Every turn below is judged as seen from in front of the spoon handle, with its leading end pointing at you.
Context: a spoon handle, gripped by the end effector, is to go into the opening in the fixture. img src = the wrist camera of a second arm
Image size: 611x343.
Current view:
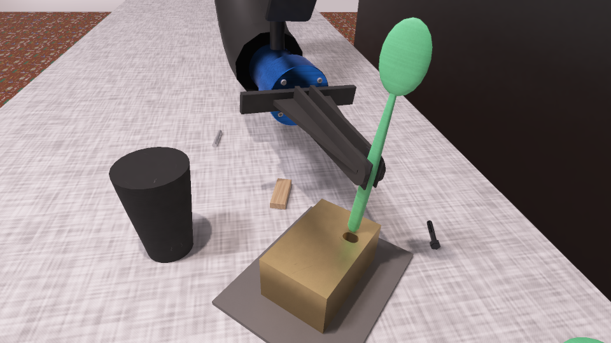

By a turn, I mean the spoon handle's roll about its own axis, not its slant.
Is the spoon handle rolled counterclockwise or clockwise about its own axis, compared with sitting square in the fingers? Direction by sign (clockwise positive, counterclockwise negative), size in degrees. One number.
+30

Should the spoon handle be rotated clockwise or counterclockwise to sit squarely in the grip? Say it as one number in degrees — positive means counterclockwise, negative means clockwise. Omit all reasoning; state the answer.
+30
